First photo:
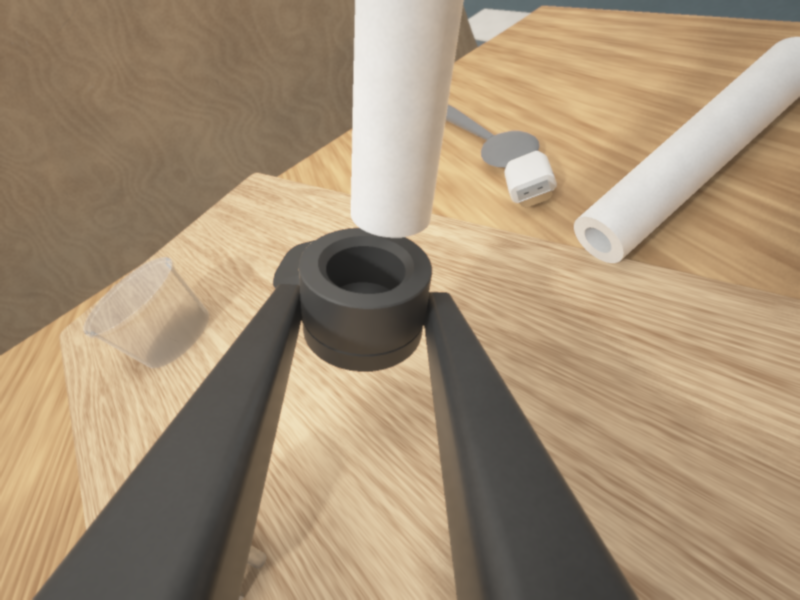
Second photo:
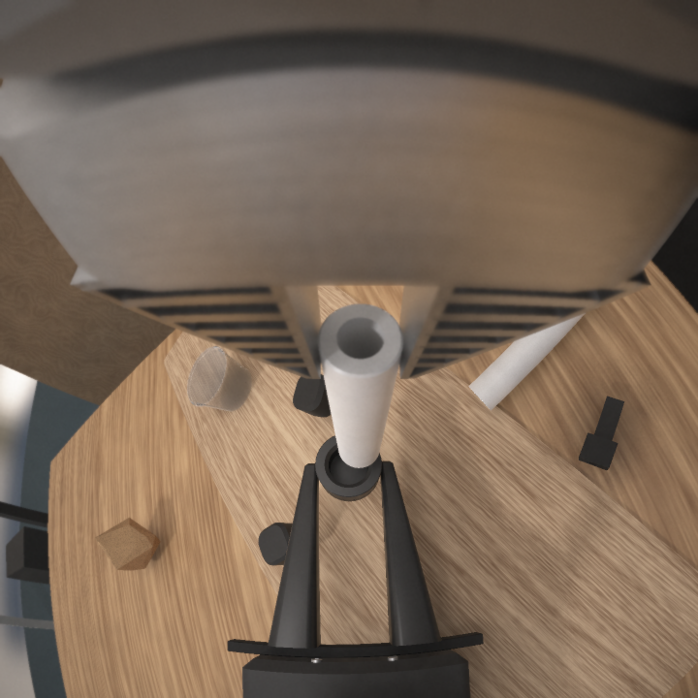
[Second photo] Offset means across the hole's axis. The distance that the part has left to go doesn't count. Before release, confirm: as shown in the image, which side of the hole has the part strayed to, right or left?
Right

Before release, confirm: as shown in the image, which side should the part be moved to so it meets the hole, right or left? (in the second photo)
Left

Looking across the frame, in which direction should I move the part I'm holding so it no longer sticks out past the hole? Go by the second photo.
To the left.

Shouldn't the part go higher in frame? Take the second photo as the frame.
No
